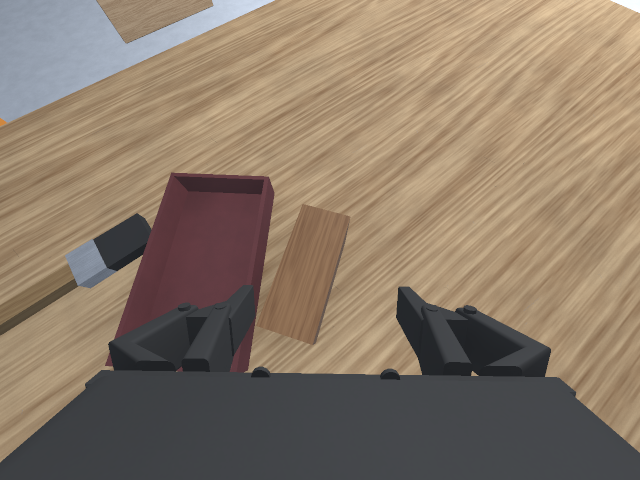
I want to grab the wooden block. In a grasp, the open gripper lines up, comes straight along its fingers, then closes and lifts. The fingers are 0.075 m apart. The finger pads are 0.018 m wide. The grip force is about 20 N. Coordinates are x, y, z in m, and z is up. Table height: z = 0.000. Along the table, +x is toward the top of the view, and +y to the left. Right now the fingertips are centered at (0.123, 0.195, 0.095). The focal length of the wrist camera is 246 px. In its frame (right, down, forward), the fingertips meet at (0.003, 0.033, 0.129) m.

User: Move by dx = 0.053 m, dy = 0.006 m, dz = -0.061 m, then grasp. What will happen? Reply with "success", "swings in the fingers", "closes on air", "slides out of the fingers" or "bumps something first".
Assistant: success
